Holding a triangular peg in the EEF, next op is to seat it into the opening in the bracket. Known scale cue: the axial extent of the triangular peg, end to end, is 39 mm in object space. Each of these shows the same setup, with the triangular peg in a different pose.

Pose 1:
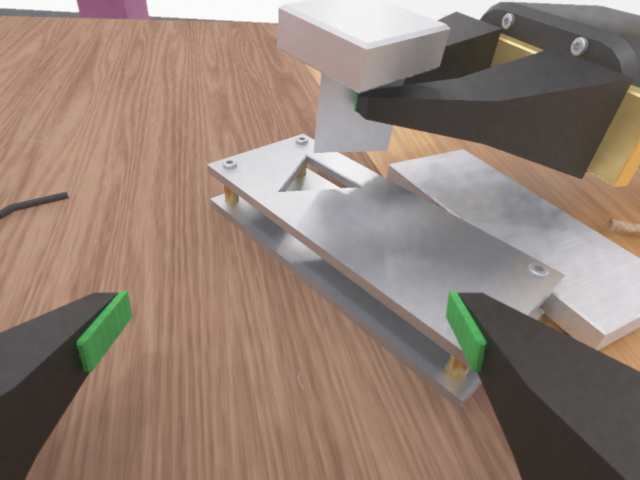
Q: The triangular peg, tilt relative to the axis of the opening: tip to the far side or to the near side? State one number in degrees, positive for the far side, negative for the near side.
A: 5.2
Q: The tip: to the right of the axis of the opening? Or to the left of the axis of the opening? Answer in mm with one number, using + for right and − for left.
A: 8.5
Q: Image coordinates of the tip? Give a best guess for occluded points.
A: [345, 140]

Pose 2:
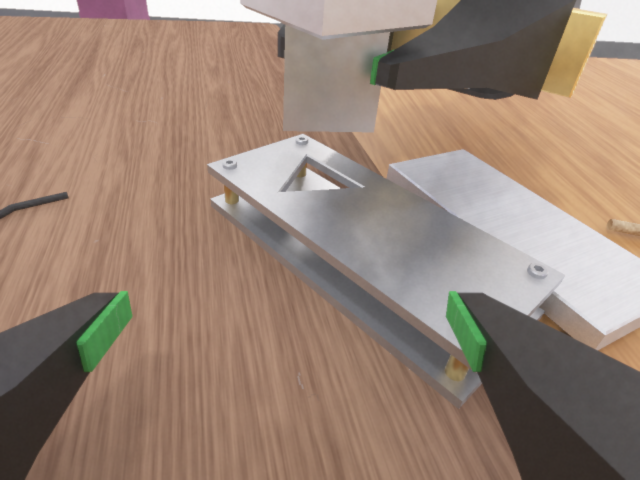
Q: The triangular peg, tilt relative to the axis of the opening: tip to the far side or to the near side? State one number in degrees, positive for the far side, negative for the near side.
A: 0.0
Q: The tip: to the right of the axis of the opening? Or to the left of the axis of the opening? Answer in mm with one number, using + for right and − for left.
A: 1.3
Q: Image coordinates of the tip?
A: [325, 121]

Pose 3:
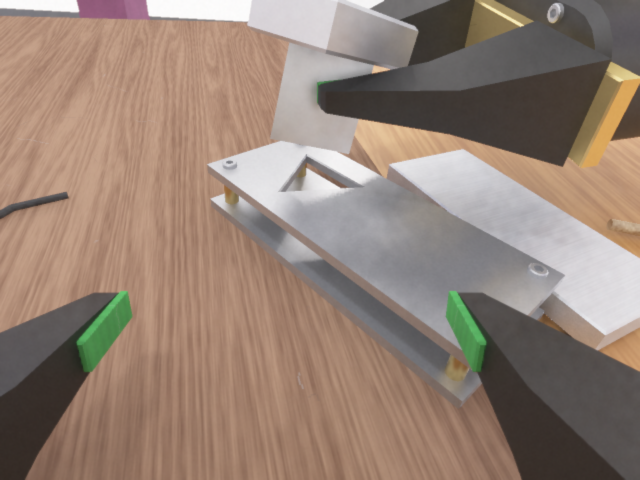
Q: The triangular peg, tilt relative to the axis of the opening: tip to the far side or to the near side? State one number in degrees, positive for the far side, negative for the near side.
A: -12.5
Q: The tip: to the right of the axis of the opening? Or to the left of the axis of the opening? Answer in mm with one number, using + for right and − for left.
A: -4.3
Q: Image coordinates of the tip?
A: [306, 140]

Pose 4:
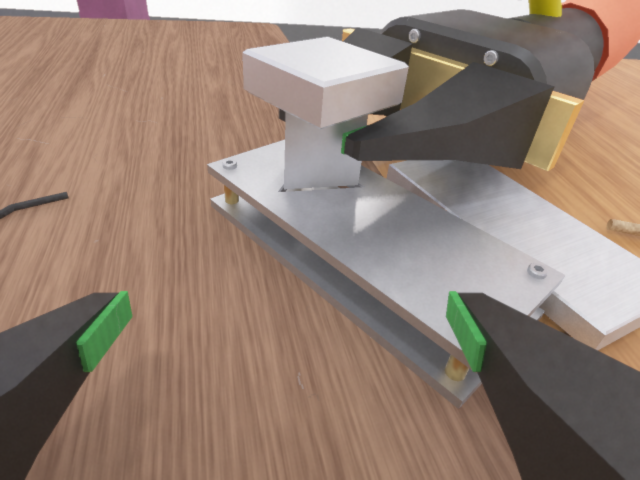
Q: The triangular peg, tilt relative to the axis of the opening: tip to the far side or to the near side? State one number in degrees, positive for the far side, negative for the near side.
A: 0.0
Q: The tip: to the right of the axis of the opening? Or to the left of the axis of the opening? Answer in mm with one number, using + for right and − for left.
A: 0.0
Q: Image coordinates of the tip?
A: [316, 176]

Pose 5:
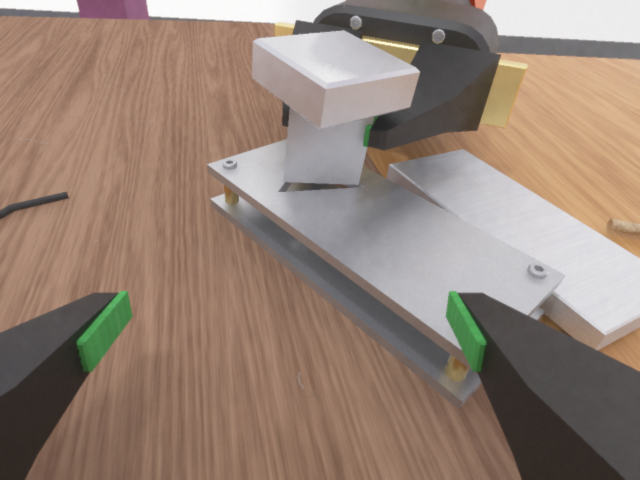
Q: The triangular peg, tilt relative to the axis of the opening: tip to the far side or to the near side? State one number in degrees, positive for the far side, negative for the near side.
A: 3.5
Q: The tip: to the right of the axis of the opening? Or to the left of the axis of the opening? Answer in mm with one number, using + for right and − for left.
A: 0.5
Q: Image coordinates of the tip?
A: [318, 171]
